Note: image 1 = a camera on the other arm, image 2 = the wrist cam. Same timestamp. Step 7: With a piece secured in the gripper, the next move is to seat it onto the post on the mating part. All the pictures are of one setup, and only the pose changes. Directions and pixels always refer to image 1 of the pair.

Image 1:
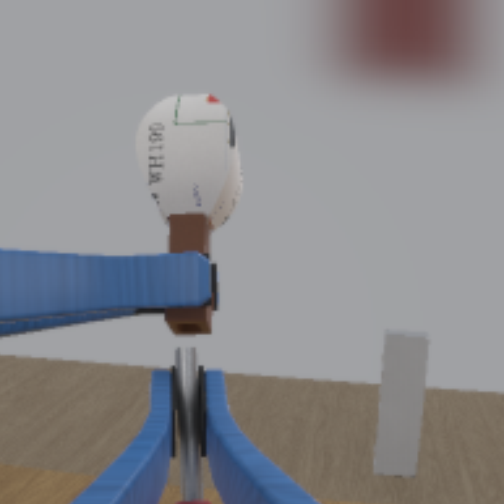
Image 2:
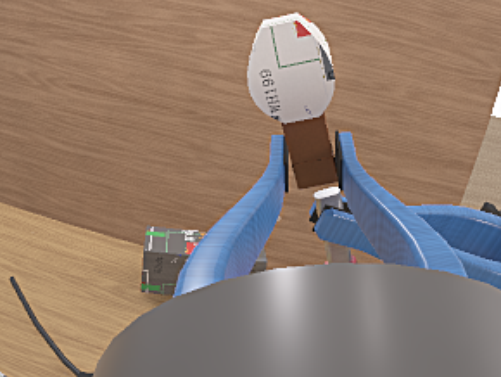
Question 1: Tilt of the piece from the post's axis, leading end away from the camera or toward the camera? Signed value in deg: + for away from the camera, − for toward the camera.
-2
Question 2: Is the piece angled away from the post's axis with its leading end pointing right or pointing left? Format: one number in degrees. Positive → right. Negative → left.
-4
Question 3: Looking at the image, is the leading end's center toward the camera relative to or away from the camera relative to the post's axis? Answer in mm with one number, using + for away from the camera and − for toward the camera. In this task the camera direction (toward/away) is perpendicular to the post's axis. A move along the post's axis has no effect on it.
1.9
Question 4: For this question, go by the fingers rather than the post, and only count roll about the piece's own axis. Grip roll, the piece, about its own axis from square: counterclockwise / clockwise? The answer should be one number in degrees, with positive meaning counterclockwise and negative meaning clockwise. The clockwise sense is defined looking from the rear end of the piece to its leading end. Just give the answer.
0
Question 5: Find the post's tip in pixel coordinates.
[185, 350]

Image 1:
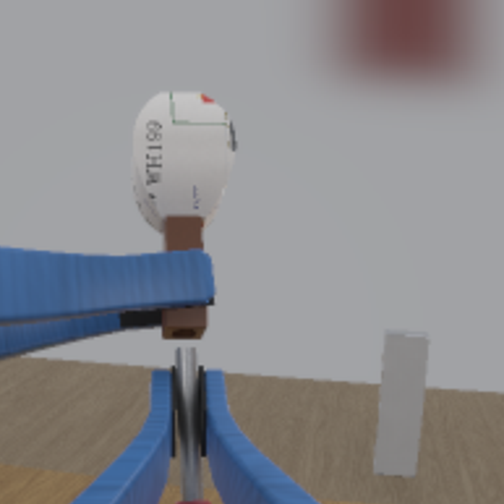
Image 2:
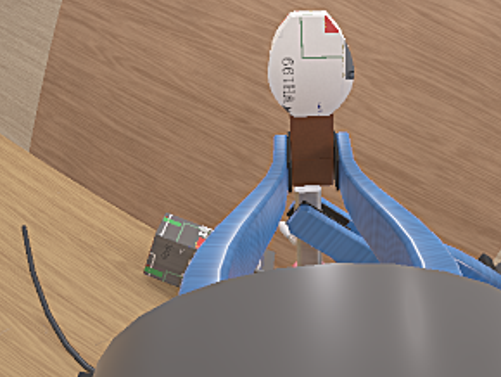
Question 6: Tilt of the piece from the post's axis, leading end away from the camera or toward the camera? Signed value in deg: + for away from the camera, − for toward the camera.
0
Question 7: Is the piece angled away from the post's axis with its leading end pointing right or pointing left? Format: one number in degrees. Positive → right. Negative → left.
-2
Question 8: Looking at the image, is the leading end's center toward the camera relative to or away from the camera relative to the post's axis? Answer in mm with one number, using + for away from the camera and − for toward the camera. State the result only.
-1.6
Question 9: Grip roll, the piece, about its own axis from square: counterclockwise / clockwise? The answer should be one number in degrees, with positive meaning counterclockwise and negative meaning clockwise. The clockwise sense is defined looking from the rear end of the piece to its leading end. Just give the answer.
0
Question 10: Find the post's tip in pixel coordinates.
[185, 350]

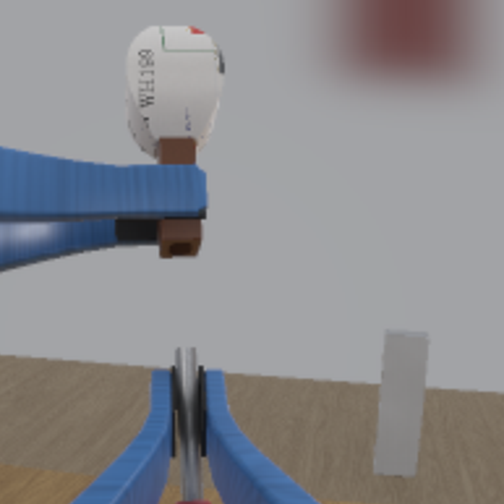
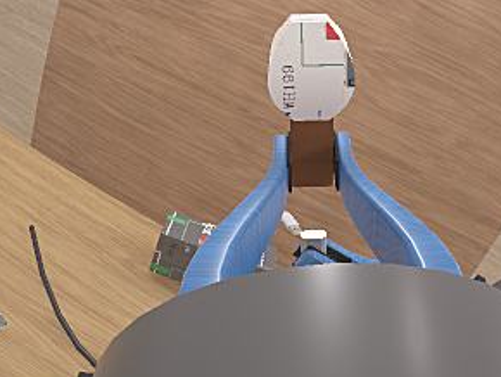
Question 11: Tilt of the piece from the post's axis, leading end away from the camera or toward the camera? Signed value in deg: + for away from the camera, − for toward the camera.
0
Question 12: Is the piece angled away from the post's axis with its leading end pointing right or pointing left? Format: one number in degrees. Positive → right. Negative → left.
0
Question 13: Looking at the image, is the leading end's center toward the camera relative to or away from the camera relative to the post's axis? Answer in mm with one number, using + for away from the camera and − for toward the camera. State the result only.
0.0
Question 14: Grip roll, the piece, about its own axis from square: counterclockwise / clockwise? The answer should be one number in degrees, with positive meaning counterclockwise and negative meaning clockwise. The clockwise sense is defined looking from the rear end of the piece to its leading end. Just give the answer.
0
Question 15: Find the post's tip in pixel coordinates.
[185, 350]
